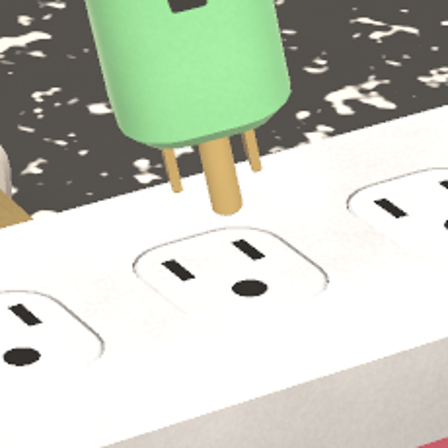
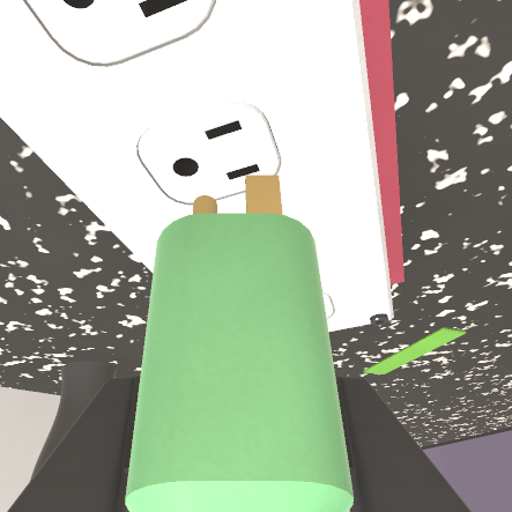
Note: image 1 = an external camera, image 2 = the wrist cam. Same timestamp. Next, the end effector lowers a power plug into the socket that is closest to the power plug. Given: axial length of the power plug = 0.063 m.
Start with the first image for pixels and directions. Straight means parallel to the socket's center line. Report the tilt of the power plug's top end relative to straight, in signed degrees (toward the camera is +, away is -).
+6°

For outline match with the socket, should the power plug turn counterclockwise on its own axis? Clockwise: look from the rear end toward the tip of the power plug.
Yes

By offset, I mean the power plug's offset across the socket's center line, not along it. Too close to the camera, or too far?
Too far.

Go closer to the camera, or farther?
Closer.

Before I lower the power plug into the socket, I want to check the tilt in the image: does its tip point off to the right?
Yes

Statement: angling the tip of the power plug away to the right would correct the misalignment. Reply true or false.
false
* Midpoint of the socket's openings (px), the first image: [230, 273]
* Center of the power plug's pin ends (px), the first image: [220, 189]
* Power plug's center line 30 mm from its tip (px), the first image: [183, 20]
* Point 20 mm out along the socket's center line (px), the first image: [227, 156]
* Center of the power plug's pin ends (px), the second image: [234, 203]
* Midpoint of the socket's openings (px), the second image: [210, 159]
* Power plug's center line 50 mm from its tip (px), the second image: [237, 439]
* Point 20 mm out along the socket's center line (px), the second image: [216, 236]
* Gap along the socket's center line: 12 mm
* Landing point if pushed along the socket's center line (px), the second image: [230, 157]
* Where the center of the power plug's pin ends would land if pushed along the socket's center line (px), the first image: [222, 261]

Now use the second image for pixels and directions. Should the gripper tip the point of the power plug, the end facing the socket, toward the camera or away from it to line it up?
Toward the camera

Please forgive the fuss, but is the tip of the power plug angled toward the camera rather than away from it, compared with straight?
No

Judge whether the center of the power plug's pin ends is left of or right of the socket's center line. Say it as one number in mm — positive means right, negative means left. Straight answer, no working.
4

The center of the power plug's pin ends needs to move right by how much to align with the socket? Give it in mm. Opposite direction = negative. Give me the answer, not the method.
-4
